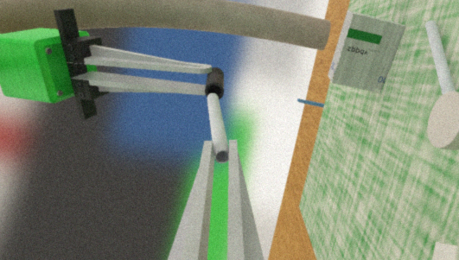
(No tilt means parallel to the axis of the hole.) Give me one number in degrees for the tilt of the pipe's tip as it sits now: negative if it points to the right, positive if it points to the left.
+5°

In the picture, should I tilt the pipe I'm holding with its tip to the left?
No

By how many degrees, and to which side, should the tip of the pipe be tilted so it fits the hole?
5° to the right

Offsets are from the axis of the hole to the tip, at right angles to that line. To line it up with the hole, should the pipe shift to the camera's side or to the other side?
the camera's side
